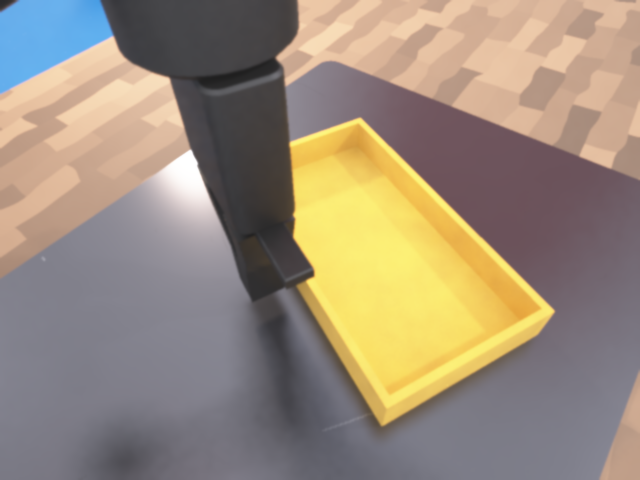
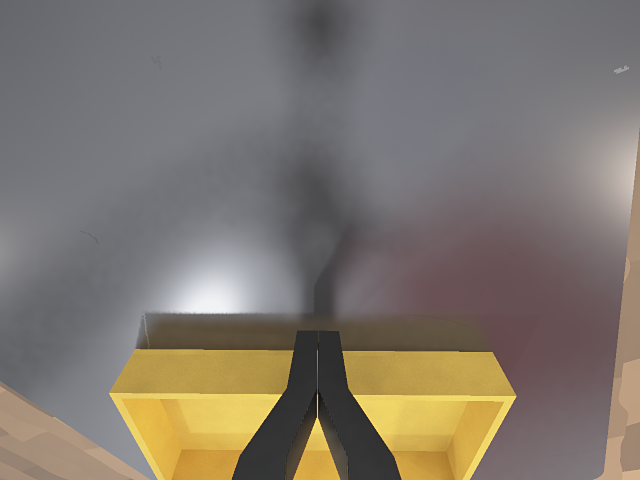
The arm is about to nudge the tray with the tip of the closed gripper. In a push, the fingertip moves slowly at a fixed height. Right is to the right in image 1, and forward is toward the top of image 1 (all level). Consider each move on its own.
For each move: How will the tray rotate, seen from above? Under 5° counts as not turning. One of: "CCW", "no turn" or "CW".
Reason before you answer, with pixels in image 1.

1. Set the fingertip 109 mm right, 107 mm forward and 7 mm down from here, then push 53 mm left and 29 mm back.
Center of mass: [368, 244]
Path: [431, 159] to [356, 189]
Looking along the push, its line passes 44 mm right of the center of mass.
Pushing on the right turns it counterclockwise.
Answer: CCW

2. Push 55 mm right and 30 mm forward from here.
Center of mass: [368, 244]
Path: [262, 282] to [360, 239]
Looking along the push, its line passes 2 mm left of the center of mass.
That leaves almost no lever to turn it.
Answer: no turn

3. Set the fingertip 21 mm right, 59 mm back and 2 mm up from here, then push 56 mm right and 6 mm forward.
Center of mass: [368, 244]
Path: [297, 388] to [418, 374]
Looking along the push, its line passes 84 mm right of the center of mass.
Pushing on the right turns it counterclockwise.
Answer: CCW

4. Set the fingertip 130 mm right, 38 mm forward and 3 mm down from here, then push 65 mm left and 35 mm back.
Center of mass: [368, 244]
Path: [485, 230] to [381, 280]
Looking along the push, its line passes 26 mm left of the center of mass.
Pushing on the left turns it clockwise.
Answer: CW

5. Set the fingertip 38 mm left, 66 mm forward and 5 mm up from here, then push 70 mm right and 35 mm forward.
Center of mass: [368, 244]
Path: [209, 190] to [321, 152]
Looking along the push, its line passes 76 mm left of the center of mass.
Pushing on the left turns it clockwise.
Answer: CW

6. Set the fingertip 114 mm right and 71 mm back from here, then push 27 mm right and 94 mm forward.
Center of mass: [368, 244]
Path: [506, 415] to [511, 247]
Looking along the push, its line passes 79 mm right of the center of mass.
Pushing on the right turns it counterclockwise.
Answer: CCW

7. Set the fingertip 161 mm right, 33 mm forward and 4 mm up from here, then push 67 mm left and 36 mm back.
Center of mass: [368, 244]
Path: [543, 229] to [437, 282]
Looking along the push, its line passes 45 mm left of the center of mass.
Pushing on the left turns it clockwise.
Answer: CW

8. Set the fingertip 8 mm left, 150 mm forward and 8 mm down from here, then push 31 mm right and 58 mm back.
Center of mass: [368, 244]
Path: [268, 125] to [308, 176]
Looking along the push, its line passes 3 mm right of the center of mass.
That leaves almost no lever to turn it.
Answer: no turn
